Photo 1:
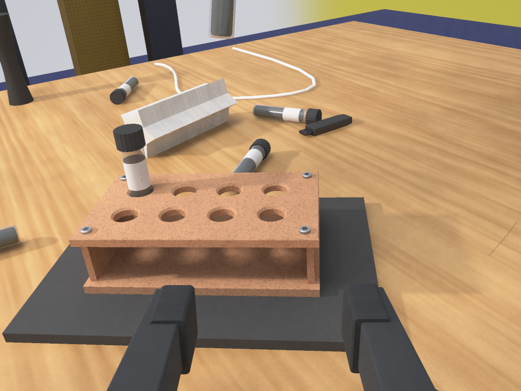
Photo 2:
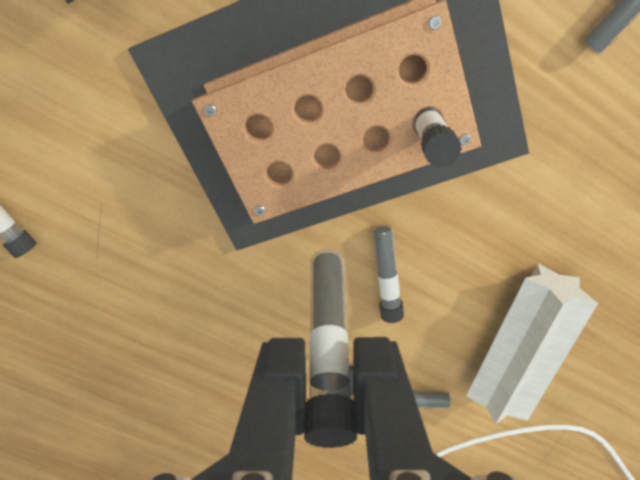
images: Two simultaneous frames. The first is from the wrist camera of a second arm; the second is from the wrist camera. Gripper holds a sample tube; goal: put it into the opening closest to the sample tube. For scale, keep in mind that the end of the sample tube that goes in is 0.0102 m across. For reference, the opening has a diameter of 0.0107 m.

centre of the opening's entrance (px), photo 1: (229, 189)
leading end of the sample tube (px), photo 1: (221, 37)
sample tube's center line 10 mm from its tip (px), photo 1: (222, 11)
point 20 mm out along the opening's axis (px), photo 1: (225, 149)
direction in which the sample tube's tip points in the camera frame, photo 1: [-0.06, 0.97, 0.22]
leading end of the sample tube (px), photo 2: (327, 258)
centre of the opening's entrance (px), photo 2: (326, 157)
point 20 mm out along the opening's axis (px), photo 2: (327, 177)
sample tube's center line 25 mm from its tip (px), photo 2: (328, 328)
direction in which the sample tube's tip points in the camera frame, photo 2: [-0.01, -0.75, 0.66]
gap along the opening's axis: 66.7 mm
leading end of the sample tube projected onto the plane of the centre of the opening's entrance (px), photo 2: (326, 171)
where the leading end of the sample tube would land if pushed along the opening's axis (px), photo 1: (236, 183)

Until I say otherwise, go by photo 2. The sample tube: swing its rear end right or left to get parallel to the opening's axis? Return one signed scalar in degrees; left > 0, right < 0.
0

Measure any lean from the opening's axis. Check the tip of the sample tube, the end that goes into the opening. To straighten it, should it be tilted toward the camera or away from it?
Away from it

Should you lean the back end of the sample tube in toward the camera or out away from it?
toward

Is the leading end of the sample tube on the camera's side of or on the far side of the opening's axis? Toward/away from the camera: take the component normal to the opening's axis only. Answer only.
far side

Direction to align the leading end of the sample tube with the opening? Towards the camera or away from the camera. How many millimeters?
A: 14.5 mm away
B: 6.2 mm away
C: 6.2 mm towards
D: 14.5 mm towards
C
